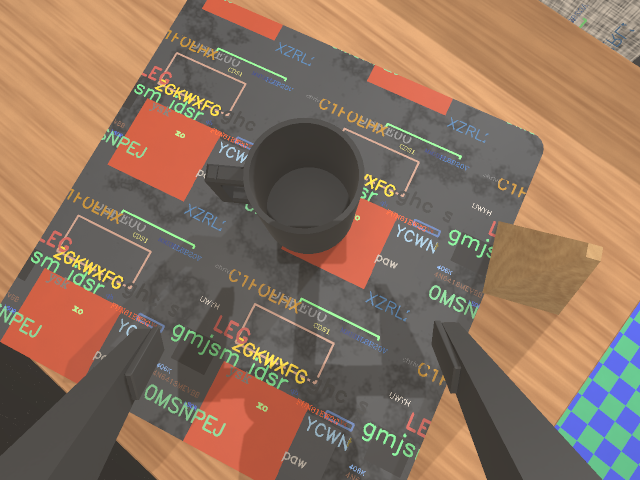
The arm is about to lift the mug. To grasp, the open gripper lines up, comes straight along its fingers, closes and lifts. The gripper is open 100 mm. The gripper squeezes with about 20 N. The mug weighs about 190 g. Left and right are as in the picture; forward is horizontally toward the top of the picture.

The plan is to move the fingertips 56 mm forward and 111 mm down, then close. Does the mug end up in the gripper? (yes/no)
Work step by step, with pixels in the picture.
Open fingertips: (232, 241) and (383, 237)
Their height above the table: 56 mm
Way in: clear.
The fingers overlap it by 10 mm from their tips.
They only catch its edge, so the first finger pushes it aside.
Answer: no

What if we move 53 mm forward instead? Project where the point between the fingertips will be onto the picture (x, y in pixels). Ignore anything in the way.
(298, 197)

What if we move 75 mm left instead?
(95, 335)

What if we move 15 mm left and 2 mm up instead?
(255, 335)

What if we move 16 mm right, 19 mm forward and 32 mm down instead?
(336, 288)

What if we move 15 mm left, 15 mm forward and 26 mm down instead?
(266, 297)

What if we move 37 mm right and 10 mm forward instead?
(396, 306)

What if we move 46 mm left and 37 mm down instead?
(203, 330)

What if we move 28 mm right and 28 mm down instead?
(365, 331)
